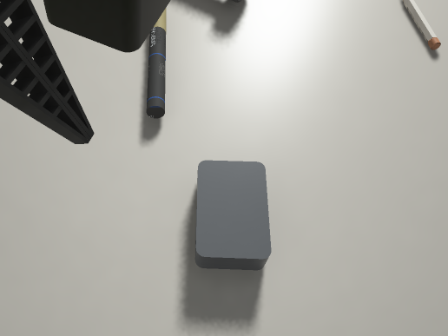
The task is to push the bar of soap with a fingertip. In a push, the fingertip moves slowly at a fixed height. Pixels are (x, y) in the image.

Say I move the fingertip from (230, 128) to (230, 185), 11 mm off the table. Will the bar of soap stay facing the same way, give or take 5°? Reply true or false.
true
